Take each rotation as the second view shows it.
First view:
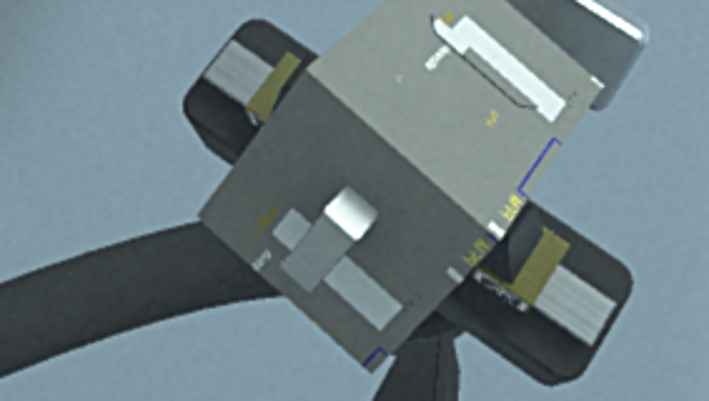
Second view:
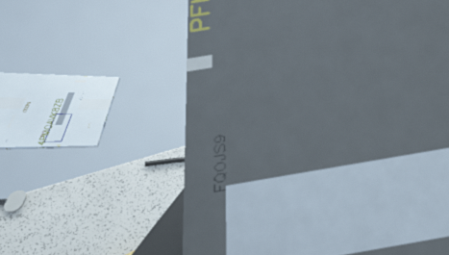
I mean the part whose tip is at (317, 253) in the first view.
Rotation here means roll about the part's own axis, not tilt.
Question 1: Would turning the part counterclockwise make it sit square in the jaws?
No
